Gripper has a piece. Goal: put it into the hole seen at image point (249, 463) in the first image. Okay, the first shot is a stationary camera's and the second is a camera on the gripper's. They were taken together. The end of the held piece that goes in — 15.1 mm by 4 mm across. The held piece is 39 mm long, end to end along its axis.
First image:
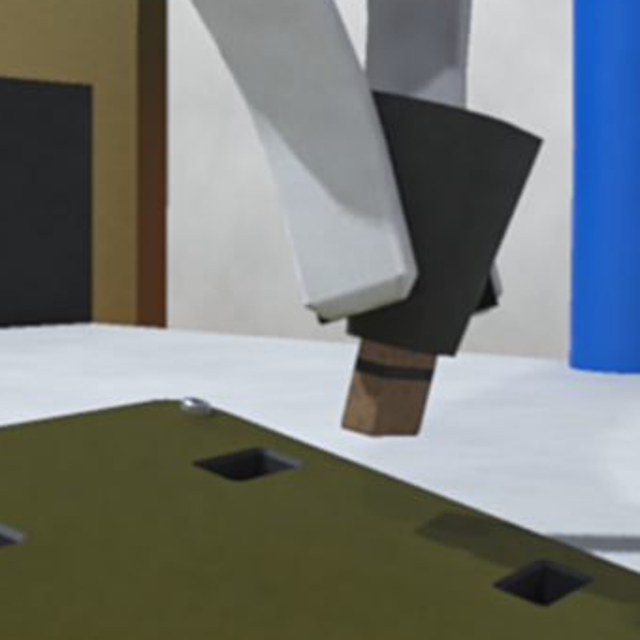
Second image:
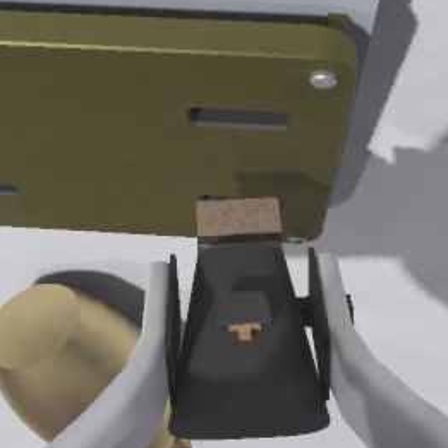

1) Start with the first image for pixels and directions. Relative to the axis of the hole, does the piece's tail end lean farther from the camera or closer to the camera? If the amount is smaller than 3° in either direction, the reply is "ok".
Farther

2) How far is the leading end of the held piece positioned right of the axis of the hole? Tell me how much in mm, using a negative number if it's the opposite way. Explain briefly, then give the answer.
Tip at (380,433), hole at (249,463)
Gap along the axis ≈ 9.6 mm
Pushed straight in, it lands at (359,507)
Its miss has a component of 117.8 px right
Scale that way ≈ 8.17 px/mm
Offset = 117.8 / 8.17 = 14.4 mm
Final answer: 14.4

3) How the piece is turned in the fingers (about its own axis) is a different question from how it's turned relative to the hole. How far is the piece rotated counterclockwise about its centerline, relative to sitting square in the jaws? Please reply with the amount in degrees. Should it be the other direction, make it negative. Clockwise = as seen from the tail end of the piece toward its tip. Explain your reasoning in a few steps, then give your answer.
Across its tip, its midline runs from (366,428) to (394,437)
Square in the fingers, that would run from (366,428) to (394,437)
So it's rolled about 0°
Final answer: 0

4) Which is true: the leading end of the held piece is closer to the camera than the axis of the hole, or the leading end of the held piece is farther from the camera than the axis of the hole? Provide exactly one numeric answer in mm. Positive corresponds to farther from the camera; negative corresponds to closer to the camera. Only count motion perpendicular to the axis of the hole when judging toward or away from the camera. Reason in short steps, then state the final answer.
The first image: tip at (380,433), hole at (249,463)
The second image: tip at (237,203), hole at (239,119)
Let g be the gap along the axis, d the offset away from the first image's camera, and s the offset to the right in the first image
s ≈ 14.4 mm
In the first image it looks 7.4 mm out along the axis: 0.96 g + 0.27 d - 0.01 s = 7.4
In the second image it looks 0.8 mm across the axis (right is positive): 0.89 d + 0.45 s = 0.8
Solving: g = 9.7 mm, d = -6.4 mm
Final answer: -6.4

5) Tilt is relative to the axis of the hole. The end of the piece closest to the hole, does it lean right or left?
It leans right.

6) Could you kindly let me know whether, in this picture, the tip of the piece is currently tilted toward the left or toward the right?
The tip is tilted toward the right.
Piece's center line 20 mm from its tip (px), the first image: (419,270)
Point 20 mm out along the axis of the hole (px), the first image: (289,310)
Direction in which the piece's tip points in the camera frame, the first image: [-0.23, 0.97, 0.08]
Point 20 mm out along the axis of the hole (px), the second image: (231,228)
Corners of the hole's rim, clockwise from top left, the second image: (190,109), (288,114), (286,129), (192,124)
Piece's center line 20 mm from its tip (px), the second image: (243,310)
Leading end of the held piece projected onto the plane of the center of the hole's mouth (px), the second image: (240,156)

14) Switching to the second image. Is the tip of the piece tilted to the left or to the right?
The tip is tilted to the left.

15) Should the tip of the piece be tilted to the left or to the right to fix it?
The tip should be tilted to the right.
